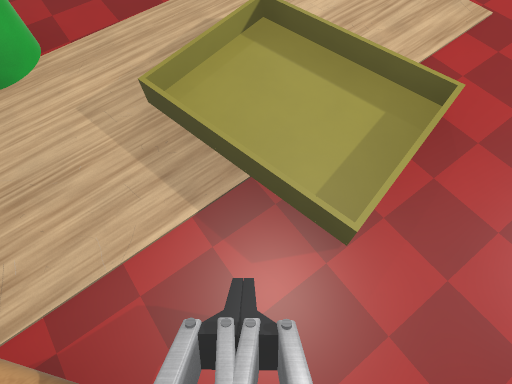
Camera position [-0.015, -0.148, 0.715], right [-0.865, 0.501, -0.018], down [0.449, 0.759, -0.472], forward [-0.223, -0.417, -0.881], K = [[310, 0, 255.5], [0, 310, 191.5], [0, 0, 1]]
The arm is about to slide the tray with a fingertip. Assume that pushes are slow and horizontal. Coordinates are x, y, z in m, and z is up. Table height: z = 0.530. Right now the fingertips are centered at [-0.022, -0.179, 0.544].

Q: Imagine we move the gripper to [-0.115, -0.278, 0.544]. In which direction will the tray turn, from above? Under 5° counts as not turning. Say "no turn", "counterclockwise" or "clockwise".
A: no turn

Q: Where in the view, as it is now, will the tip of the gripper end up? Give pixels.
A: [289, 106]

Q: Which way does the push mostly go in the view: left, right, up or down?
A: up

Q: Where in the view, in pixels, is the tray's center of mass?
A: [296, 99]
